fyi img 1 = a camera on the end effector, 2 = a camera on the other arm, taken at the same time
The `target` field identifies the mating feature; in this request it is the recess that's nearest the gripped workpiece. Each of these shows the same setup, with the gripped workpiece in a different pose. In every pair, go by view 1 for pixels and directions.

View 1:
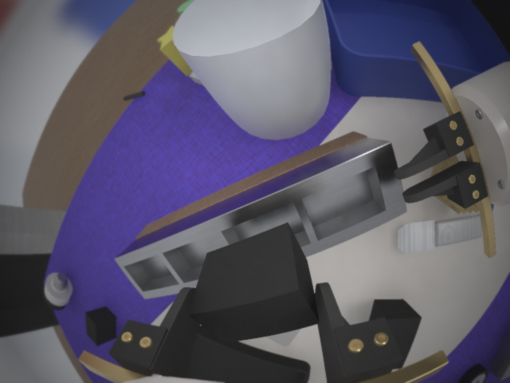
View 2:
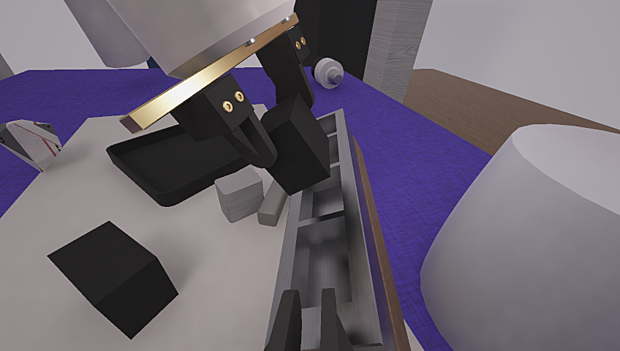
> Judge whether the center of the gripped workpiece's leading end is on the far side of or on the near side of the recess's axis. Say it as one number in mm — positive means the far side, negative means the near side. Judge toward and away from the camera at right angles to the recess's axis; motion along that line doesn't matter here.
0.9
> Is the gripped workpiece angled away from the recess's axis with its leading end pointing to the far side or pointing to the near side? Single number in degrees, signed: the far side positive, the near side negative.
-8
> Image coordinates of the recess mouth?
[266, 238]
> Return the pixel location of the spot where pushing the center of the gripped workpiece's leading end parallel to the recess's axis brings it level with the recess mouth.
[260, 238]

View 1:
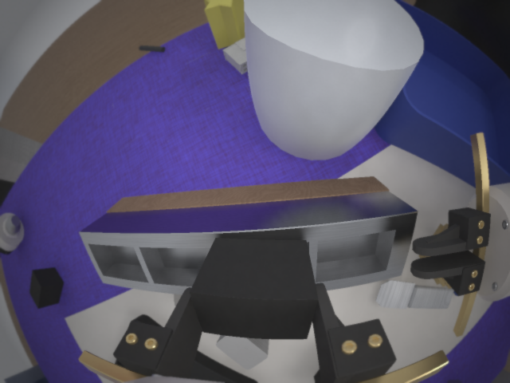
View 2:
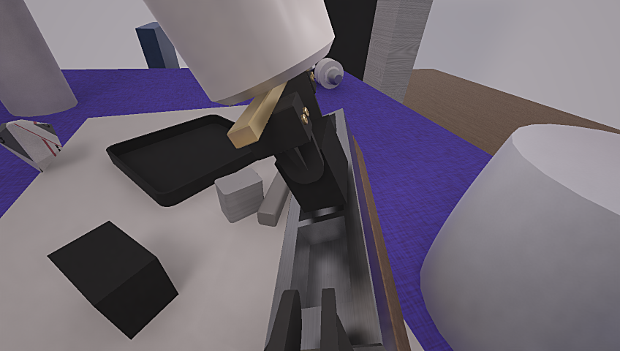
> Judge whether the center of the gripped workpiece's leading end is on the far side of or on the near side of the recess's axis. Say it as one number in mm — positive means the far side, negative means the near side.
-5.3
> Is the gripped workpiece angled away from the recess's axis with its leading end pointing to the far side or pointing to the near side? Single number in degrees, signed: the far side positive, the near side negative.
-1
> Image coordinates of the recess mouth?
[265, 267]
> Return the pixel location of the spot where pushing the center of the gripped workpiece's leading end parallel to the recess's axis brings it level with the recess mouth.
[260, 260]

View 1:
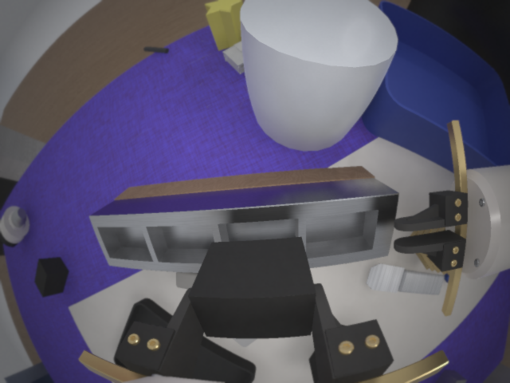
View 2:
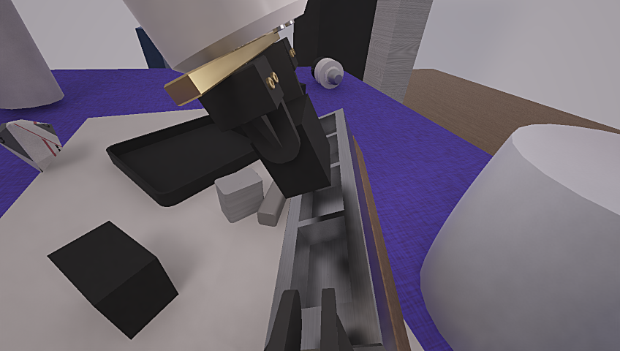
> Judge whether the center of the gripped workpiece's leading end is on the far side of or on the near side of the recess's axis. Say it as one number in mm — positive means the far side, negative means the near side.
0.0
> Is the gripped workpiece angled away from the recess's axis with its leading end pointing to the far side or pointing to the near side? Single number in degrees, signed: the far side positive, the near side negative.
0
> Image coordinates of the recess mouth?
[259, 243]
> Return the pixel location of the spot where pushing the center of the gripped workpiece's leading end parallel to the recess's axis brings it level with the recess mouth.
[259, 243]

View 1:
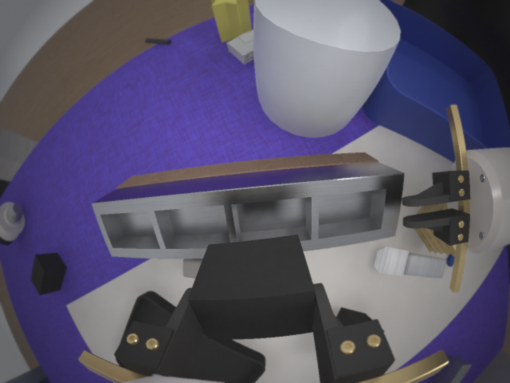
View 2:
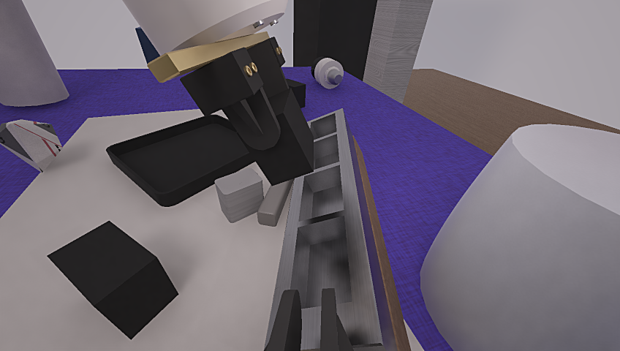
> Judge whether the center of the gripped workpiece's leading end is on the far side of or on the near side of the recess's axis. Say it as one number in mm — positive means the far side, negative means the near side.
10.6
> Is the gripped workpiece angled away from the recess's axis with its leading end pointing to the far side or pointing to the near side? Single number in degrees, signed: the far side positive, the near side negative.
0
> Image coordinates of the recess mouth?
[273, 223]
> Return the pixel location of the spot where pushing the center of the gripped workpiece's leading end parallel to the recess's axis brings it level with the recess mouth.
[256, 238]
